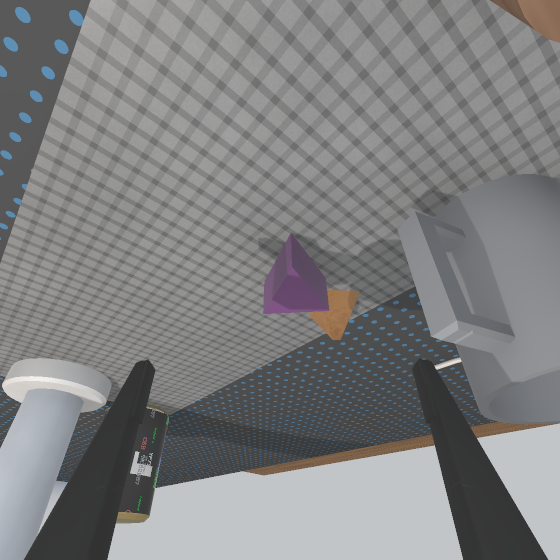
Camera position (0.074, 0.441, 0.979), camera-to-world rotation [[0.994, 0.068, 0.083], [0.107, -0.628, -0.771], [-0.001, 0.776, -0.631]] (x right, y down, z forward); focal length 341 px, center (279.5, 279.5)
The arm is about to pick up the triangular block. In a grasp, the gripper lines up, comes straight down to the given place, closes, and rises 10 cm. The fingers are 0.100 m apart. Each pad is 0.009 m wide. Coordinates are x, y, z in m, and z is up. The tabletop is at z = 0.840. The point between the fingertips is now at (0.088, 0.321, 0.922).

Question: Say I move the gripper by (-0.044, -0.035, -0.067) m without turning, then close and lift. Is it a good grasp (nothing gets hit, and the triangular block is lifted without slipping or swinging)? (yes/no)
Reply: no

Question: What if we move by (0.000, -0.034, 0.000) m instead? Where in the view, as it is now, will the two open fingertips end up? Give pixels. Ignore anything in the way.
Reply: (166, 396) and (384, 396)

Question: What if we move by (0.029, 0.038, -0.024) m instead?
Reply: (233, 256) and (522, 254)
